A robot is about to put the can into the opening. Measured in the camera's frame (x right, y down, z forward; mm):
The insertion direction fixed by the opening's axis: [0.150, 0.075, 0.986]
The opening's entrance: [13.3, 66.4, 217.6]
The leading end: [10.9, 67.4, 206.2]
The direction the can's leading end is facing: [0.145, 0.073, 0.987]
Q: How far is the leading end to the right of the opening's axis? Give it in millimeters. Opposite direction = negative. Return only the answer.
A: -0.7
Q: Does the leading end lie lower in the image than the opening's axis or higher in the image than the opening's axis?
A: lower
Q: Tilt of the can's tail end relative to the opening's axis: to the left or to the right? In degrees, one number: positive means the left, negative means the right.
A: 0
